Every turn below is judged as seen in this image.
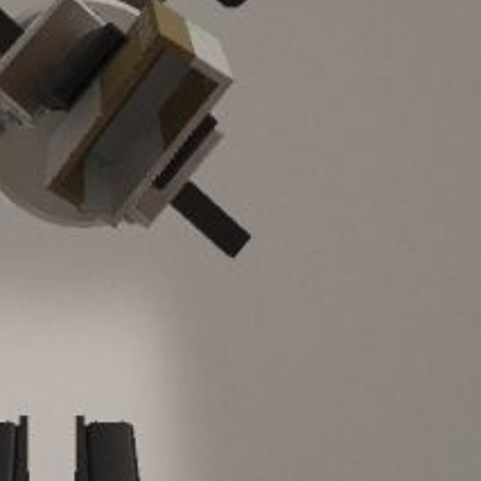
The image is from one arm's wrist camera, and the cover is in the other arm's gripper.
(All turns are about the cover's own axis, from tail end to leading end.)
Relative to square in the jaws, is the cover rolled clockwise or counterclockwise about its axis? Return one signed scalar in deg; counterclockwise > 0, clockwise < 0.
+9
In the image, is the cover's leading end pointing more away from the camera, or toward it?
Toward
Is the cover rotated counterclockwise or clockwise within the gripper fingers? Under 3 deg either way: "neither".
Counterclockwise
